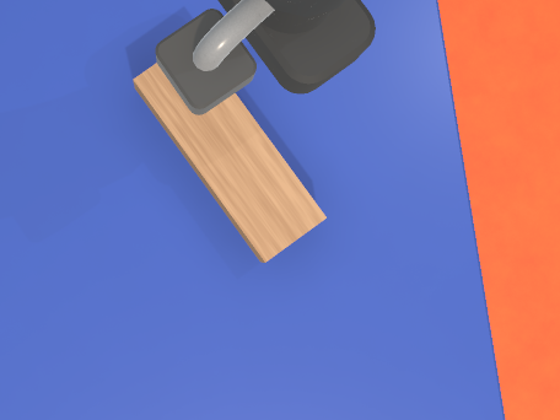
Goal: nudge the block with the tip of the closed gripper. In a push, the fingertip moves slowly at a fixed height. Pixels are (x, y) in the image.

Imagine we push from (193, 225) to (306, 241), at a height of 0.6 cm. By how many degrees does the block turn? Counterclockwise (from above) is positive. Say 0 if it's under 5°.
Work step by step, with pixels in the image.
In the image, it goes mostly right.
The center of mass is at (227, 151).
The push's line passes below the center of mass.
Pushing right, below the center of mass, turns it counterclockwise.
Answer: 20
